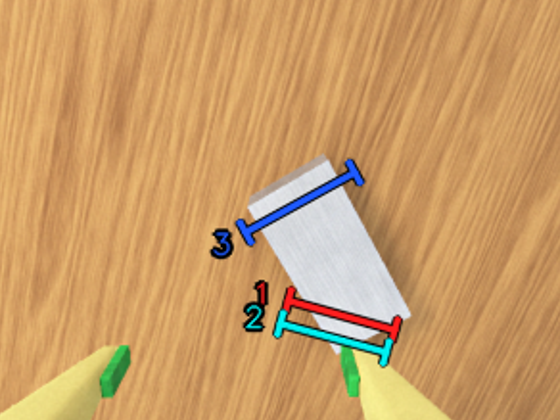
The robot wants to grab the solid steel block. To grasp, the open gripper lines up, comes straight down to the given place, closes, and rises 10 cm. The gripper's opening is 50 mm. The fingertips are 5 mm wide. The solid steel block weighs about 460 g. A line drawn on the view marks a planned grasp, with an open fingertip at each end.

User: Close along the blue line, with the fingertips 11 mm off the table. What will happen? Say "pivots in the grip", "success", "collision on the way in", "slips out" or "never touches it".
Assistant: success
